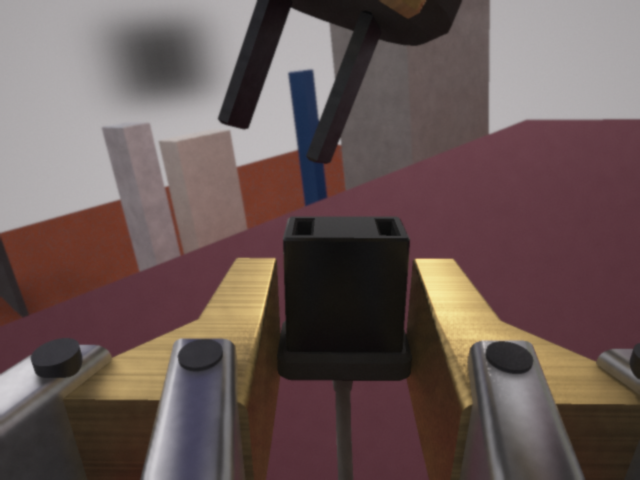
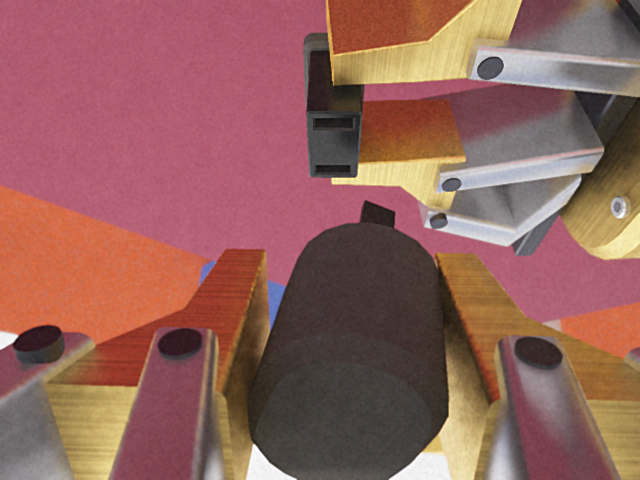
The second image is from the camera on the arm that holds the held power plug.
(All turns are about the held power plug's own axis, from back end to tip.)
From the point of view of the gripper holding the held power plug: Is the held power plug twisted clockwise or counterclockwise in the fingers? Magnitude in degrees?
clockwise, 19 degrees
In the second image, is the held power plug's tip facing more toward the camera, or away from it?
away
